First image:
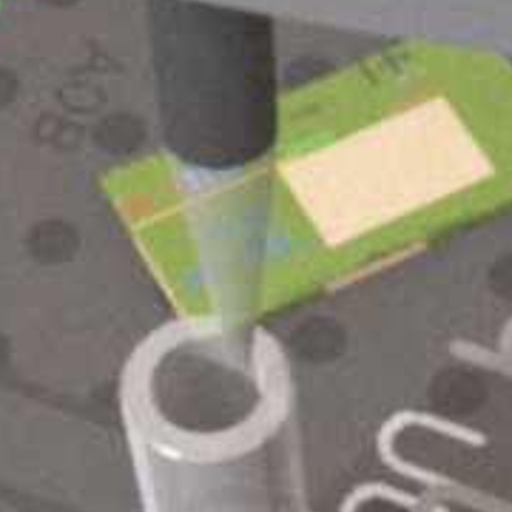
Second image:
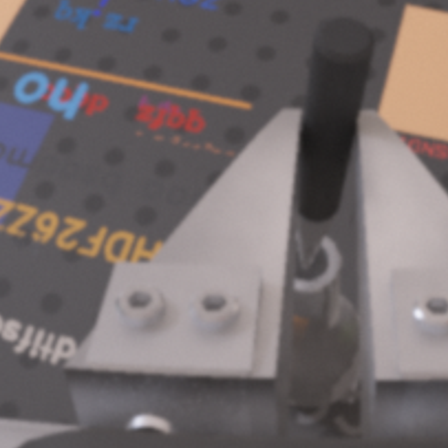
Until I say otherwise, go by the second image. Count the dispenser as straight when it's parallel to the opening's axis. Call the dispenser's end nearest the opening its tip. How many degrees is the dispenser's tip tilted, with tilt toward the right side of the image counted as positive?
-5°
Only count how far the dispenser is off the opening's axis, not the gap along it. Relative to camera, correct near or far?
Far
